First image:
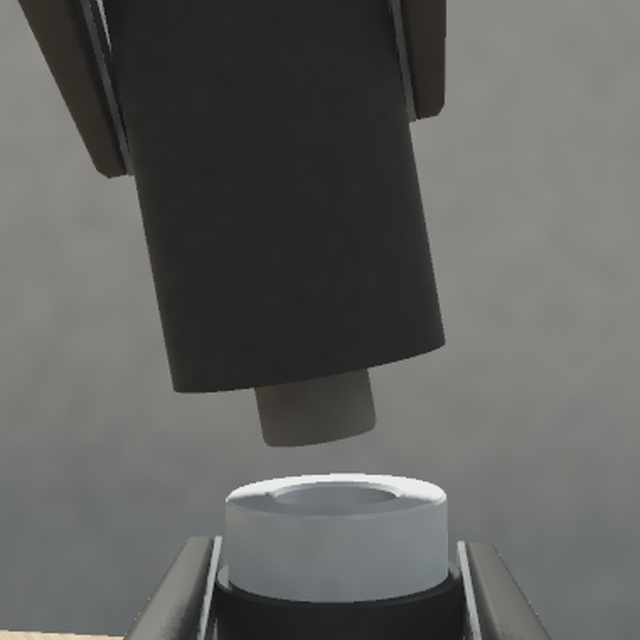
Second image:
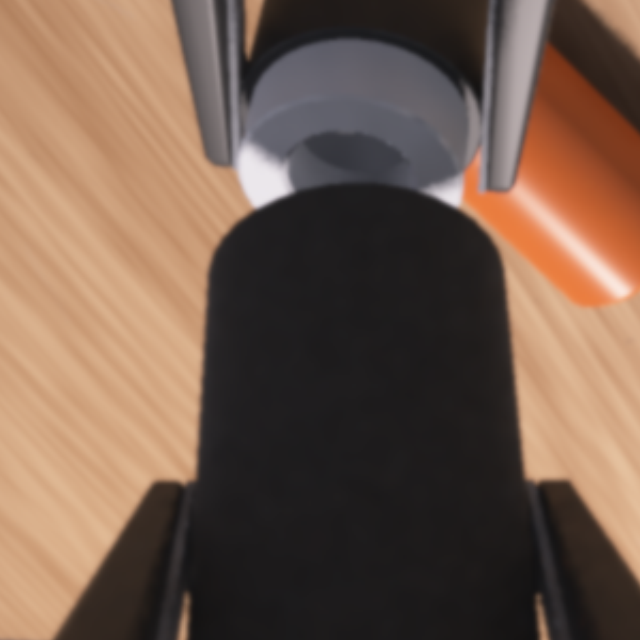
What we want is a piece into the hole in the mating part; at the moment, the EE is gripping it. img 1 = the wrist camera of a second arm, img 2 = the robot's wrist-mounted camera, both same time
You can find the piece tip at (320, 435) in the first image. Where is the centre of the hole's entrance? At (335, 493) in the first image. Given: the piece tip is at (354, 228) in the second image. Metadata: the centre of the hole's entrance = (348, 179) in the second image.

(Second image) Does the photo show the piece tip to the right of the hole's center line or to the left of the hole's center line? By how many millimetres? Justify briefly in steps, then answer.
Tip at (354, 228), hole at (348, 179)
Gap along the axis ≈ 6.5 mm
Pushed straight in, it lands at (361, 184)
Its miss has a component of 13.7 px to the right
Scale that way ≈ 9.31 px/mm
Offset = 13.7 / 9.31 = 1.5 mm
Answer: 1.5 mm right
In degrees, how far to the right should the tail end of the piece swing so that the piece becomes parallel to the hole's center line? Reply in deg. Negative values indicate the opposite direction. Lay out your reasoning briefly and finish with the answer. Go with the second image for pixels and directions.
Tip at (354, 228)
30 mm back along its center line: (358, 465)
If it were straight, that would be at (313, 463)
The difference has a component of 44.3 px to the right
At about 10.77 px/mm, that's 44.3 / 10.77 = 4.1 mm
Its tail end leans asin(4.1 / 30) = 8° that way, so its tip points to the left
Answer: -8
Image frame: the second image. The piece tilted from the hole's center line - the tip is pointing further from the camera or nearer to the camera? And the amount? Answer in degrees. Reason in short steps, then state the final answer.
If it were straight, the piece would be seen about 48° from end-on
It's seen about 47° from end-on
Its tail end leans 48 - 47 = 1° nearer to the camera, so its tip points further from the camera
Answer: 1° further
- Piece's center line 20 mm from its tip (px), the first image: (289, 257)
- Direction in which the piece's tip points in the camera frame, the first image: [0.18, 0.98, 0.07]
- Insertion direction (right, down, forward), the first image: [0.04, 1.00, 0.08]
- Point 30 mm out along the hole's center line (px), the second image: (308, 403)
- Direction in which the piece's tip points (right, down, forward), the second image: [0.05, -0.74, 0.67]
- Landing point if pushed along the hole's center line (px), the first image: (322, 492)
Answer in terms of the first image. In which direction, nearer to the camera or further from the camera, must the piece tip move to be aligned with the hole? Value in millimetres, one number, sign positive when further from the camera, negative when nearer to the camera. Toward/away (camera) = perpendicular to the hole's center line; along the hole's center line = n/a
-0.7
